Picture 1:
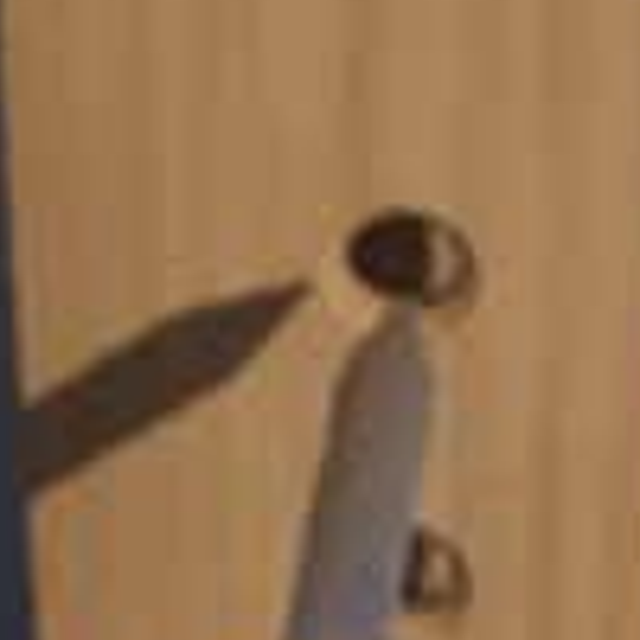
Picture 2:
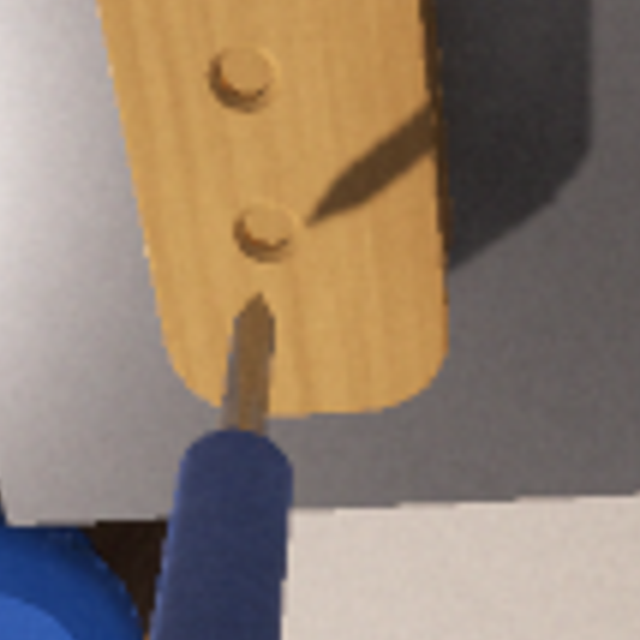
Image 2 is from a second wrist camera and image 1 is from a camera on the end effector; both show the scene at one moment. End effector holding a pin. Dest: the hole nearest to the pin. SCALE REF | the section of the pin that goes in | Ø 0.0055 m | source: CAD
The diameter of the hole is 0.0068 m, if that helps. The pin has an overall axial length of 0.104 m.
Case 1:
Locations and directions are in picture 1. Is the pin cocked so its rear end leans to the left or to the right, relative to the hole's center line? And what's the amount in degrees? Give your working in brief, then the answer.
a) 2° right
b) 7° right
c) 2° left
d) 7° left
Tip at (403, 303)
30 mm back along its center line: (340, 625)
If it were straight, that would be at (362, 611)
The difference has a component of 19.8 px to the left
At about 19.78 px/mm, that's 19.8 / 19.78 = 1.0 mm
Its rear end leans asin(1.0 / 30) = 2° that way, so its tip points to the right
So: c

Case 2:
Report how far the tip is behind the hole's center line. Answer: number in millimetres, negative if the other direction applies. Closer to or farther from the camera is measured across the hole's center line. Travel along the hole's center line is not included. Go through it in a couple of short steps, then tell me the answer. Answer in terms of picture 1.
Picture 1: tip at (403, 303), hole at (398, 276)
Picture 2: tip at (258, 293), hole at (268, 232)
Let g be the gap along the axis, d the offset away from picture 1's camera, and s the offset to the right in picture 1
s ≈ 0.5 mm
In picture 1 it looks 1.4 mm out along the axis: 0.51 g + 0.86 d = 1.4
In picture 2 it looks 7.9 mm out along the axis: 0.5 g - 0.85 d + 0.16 s = 7.9
Solving: g = 9.2 mm, d = -3.8 mm
So: -3.8

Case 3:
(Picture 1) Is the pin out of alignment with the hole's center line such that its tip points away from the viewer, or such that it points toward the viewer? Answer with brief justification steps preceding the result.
If it were straight, the pin would be seen about 31° from end-on
It's seen about 33° from end-on
Its rear end leans 33 - 31 = 2° away from the viewer, so its tip points toward the viewer
So: toward

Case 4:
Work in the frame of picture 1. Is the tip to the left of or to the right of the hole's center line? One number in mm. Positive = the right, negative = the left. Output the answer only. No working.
0.5

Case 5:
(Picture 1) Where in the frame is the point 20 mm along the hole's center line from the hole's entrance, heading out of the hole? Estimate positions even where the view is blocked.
(373, 464)

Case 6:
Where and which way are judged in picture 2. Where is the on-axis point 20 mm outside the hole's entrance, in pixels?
(253, 312)

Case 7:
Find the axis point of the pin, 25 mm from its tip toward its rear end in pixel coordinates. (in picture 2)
(246, 396)

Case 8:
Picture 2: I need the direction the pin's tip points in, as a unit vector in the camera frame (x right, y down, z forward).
[0.01, -0.60, 0.80]

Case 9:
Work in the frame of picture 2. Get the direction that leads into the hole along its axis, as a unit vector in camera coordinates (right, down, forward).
[0.04, -0.63, 0.78]

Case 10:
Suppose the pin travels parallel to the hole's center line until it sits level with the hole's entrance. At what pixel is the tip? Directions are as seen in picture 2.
(265, 257)

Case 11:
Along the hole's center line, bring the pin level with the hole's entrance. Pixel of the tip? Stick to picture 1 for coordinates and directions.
(414, 220)

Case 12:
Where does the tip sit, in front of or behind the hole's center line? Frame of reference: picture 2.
behind

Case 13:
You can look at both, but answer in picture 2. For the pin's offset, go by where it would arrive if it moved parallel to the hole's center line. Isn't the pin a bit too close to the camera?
No
